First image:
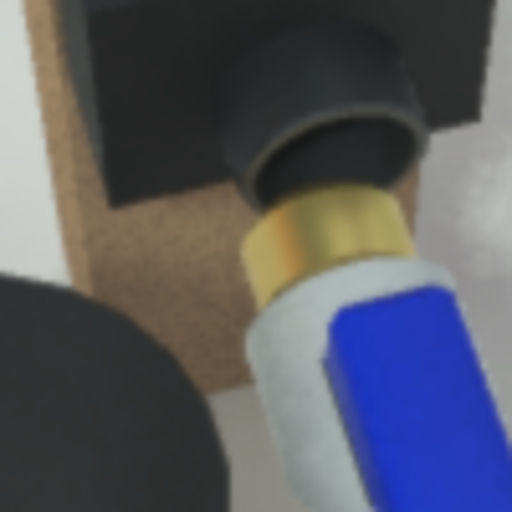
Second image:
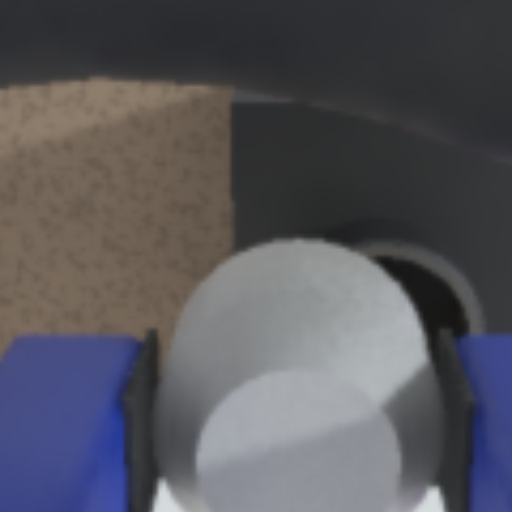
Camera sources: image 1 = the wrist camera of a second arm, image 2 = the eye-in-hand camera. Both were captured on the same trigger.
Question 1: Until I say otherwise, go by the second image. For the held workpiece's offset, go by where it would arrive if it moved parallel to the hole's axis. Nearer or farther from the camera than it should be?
nearer
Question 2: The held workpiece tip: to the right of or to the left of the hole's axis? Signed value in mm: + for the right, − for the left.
-8.4
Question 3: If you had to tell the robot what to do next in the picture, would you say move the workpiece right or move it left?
I'd say move it right.
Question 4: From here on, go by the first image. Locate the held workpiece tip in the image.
(314, 214)
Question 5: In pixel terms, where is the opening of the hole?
(335, 165)
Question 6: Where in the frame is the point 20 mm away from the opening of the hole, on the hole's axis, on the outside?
(390, 319)
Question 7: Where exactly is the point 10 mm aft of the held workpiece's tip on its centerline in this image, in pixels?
(339, 288)
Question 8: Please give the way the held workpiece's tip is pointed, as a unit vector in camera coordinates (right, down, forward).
[-0.30, -0.85, 0.43]
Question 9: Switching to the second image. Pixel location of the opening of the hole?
(381, 342)
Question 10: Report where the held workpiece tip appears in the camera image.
(298, 321)
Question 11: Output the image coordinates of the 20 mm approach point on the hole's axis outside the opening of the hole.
(395, 409)
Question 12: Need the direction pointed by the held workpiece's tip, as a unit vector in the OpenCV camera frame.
[0.00, -0.30, 0.95]
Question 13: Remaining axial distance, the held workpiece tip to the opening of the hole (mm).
0.2 mm
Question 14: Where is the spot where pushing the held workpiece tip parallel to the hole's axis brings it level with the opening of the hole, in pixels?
(298, 320)
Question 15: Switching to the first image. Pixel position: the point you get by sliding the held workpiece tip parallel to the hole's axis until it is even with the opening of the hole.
(313, 213)
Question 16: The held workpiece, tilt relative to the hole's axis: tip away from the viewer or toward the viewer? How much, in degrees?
0.0°
